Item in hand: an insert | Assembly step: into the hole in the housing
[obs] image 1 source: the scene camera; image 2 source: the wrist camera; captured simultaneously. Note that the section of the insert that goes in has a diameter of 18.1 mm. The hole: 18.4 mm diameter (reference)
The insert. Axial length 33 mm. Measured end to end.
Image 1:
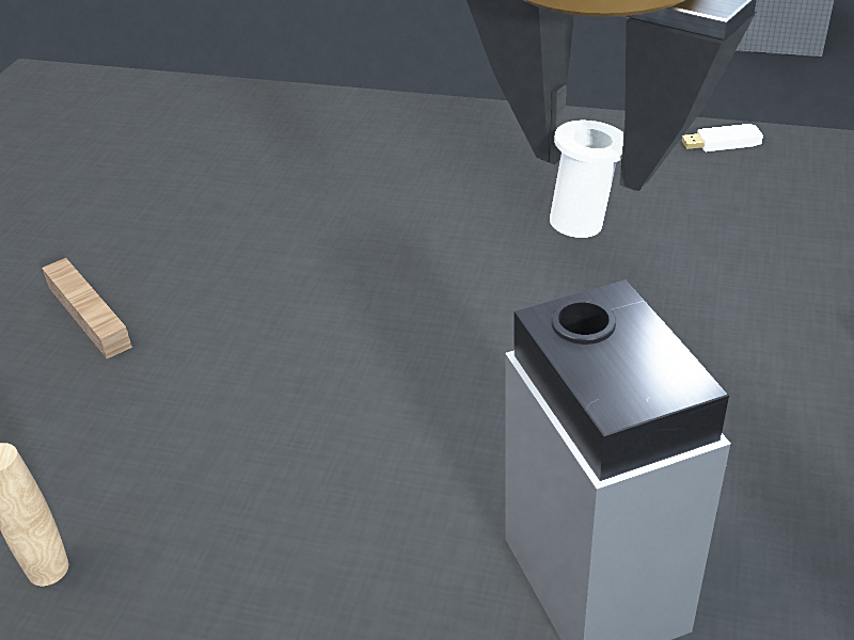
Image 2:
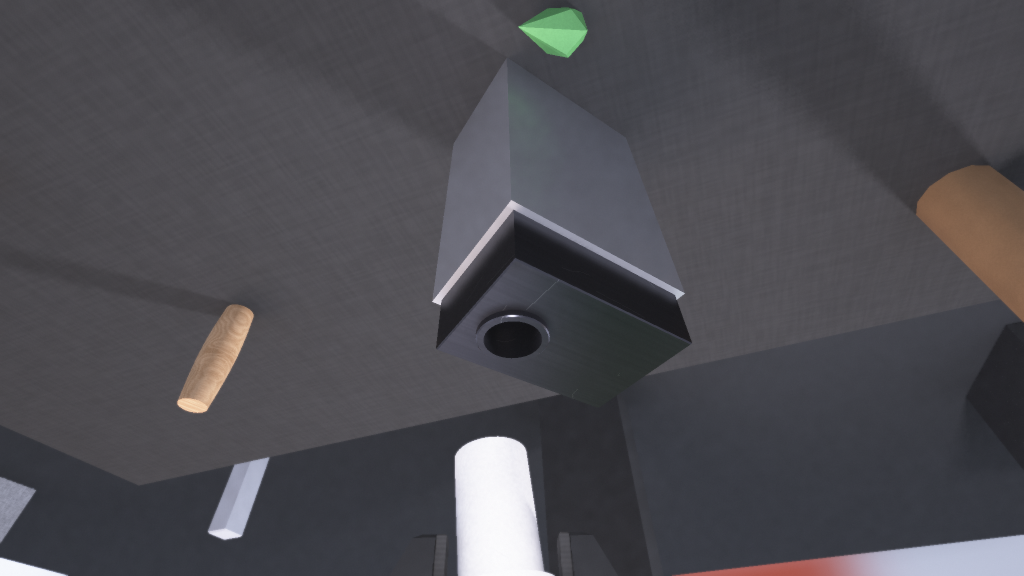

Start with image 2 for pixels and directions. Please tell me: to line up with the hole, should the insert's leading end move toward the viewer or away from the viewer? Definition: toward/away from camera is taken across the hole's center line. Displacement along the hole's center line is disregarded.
Away

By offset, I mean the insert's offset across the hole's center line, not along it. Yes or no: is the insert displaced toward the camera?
Yes

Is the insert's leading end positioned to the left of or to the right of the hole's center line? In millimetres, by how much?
6.3 mm left

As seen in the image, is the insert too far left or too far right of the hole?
Too far left

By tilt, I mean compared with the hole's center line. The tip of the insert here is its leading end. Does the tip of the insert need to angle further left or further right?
Further right

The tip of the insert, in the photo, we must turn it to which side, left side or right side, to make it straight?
right

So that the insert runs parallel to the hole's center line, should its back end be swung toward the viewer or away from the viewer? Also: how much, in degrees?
5 degrees away
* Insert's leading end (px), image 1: (575, 222)
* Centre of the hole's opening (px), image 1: (583, 318)
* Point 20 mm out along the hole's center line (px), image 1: (586, 274)
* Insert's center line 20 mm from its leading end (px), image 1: (585, 172)
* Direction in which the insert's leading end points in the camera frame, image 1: [-0.08, 0.77, 0.63]
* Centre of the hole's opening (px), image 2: (512, 340)
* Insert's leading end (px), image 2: (490, 457)
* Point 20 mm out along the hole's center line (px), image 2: (514, 396)
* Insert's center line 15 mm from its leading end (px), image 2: (496, 516)
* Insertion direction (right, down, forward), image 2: [-0.02, -0.71, 0.71]
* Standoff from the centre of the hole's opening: 38.8 mm
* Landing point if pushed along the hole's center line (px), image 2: (492, 336)
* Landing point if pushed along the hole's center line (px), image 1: (571, 309)

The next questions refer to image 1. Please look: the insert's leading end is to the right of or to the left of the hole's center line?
Left

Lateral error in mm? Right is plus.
-4.7 mm
